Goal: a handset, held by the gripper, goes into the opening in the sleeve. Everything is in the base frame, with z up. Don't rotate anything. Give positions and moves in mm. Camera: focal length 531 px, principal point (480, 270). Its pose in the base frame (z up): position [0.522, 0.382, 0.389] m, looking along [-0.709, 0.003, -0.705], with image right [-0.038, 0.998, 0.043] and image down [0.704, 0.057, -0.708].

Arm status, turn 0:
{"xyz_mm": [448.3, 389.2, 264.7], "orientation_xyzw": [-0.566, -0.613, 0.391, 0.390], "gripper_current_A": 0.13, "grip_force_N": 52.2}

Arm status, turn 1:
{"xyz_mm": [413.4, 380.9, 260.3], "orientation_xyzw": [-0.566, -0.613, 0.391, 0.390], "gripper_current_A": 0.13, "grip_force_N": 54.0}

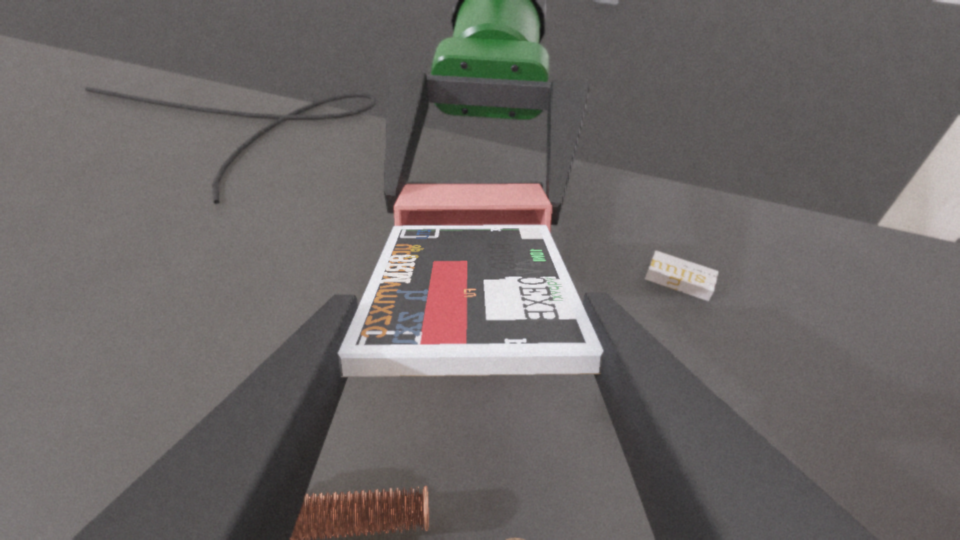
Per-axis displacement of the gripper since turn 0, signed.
[-34.9, -8.3, -4.4]
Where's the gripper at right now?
[413.4, 380.9, 260.3]
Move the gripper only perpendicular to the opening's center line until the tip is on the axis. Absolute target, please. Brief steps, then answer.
Now at [413.4, 380.9, 260.3]
Move by [1.3, 1.7, -3.2]
x: 413.4 + 1.3 = 414.7
y: 380.9 + 1.7 = 382.6
z: 260.3 - 3.2 = 257.1
So: [414.7, 382.6, 257.1]
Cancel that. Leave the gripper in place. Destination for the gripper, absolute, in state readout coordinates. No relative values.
[413.4, 380.9, 260.3]
